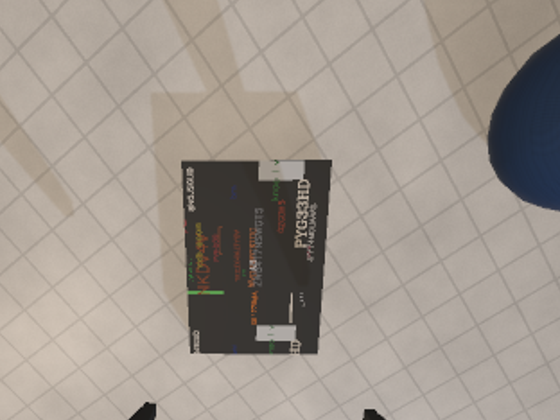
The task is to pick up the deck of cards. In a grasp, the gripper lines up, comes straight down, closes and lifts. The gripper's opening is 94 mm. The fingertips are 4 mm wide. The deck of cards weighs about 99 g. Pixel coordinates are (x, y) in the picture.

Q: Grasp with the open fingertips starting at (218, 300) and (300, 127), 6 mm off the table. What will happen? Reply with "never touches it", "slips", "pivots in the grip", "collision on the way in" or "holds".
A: collision on the way in
